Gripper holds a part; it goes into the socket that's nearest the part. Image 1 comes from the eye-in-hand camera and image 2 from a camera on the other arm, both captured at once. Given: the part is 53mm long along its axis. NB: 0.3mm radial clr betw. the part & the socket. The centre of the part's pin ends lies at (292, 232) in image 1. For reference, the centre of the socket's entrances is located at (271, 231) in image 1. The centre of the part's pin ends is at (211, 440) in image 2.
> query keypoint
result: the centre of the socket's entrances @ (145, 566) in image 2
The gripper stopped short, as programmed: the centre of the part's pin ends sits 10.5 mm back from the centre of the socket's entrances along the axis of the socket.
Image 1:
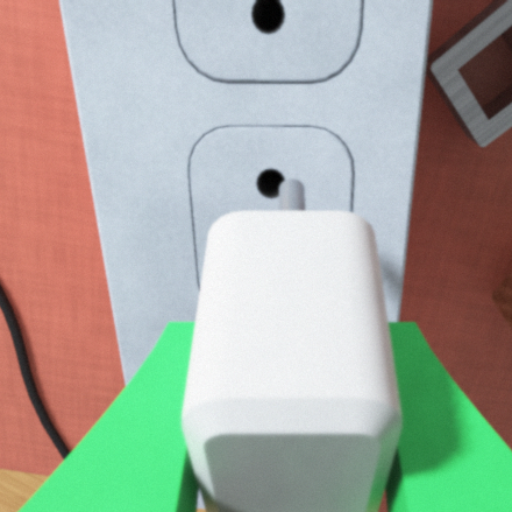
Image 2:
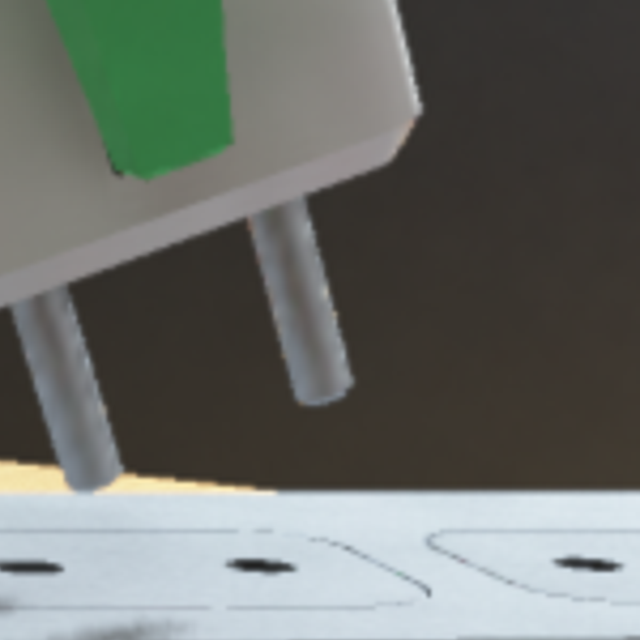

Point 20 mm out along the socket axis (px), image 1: (264, 267)
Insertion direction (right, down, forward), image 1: [0.03, -0.49, 0.87]
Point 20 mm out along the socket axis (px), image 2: (160, 305)
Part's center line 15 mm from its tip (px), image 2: (157, 249)
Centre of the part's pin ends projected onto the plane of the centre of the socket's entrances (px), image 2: (202, 577)
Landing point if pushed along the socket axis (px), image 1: (293, 215)

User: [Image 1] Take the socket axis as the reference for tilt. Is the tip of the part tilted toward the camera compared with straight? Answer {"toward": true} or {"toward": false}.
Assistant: {"toward": true}

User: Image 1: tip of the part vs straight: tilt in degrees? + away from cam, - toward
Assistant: -20°

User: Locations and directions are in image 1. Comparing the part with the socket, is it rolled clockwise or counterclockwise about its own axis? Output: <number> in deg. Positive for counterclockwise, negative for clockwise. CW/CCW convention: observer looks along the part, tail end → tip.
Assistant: 0

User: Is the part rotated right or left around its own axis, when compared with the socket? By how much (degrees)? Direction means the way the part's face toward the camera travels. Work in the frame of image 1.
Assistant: 0°

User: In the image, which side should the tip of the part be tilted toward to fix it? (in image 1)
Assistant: Right

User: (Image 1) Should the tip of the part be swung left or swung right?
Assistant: It should be swung right.

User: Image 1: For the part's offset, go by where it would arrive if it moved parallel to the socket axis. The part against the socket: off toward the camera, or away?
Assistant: toward the camera

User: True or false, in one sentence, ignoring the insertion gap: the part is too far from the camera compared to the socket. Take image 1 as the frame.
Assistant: False, it is not too far from the camera.

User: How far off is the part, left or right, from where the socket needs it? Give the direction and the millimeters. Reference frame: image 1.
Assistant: 3.9 mm right

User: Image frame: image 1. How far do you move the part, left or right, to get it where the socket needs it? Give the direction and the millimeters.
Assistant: 3.9 mm left
